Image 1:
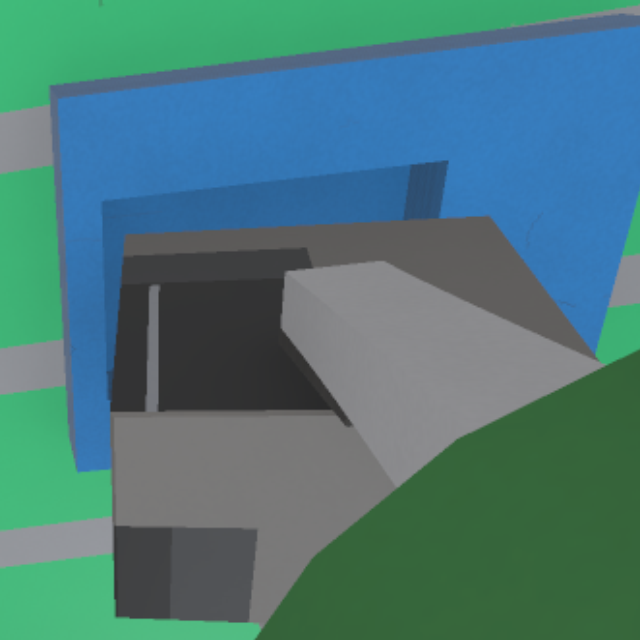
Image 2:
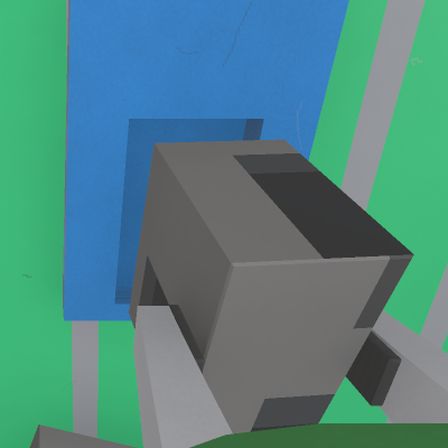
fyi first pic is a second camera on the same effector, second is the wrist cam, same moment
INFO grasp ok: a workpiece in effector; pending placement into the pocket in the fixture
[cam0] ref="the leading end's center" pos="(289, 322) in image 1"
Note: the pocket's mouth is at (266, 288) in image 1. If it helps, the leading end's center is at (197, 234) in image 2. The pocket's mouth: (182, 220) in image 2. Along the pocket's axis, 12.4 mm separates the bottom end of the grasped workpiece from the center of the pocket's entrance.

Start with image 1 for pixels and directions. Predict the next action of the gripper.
Swing the workpiece's back end 10° to the right and 7° toward the top of the picture, pivoting on its leading end. Then slide it straight in.
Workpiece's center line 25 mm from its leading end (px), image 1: (309, 408)
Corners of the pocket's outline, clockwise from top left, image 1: (101, 200), (448, 160), (415, 368), (107, 400)
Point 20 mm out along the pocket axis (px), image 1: (305, 333)
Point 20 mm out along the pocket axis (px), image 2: (200, 245)
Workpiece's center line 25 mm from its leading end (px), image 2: (230, 290)
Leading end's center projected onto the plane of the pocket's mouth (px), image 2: (186, 220)
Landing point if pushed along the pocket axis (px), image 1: (265, 295)
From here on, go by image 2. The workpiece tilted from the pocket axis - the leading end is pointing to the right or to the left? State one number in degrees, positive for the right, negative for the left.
-5
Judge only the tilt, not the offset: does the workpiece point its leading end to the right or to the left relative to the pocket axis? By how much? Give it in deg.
5° left
